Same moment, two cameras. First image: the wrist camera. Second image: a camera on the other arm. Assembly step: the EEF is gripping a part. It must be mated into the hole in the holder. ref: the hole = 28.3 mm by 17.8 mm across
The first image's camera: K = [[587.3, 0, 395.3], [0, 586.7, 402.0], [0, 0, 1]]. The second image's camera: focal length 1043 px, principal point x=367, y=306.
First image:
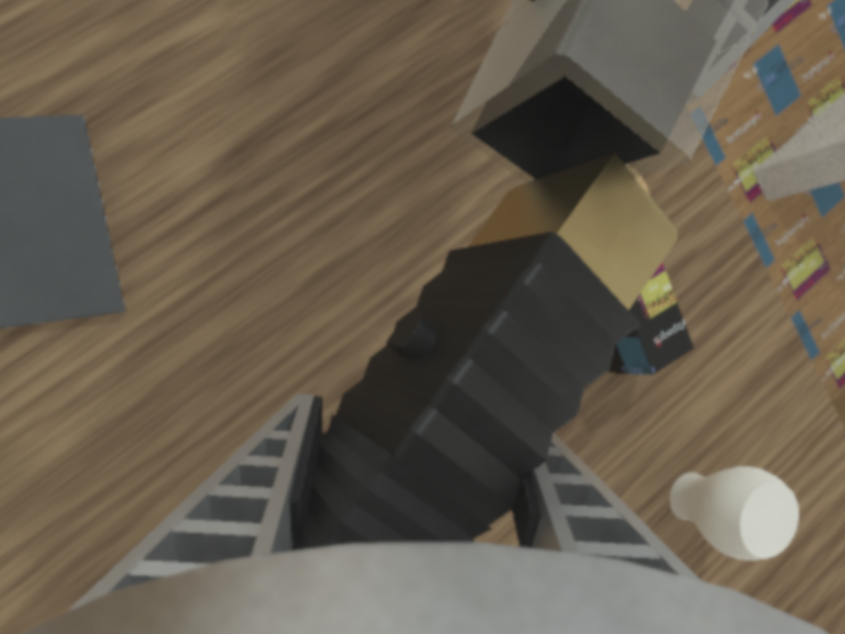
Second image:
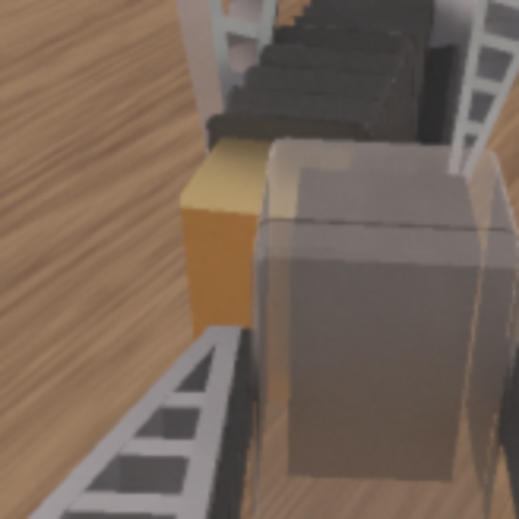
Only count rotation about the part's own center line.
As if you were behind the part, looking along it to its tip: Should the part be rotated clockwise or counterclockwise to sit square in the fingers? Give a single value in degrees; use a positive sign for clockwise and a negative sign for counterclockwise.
-24.2
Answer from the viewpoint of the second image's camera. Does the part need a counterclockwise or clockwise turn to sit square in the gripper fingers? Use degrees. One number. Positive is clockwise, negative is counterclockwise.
24.2
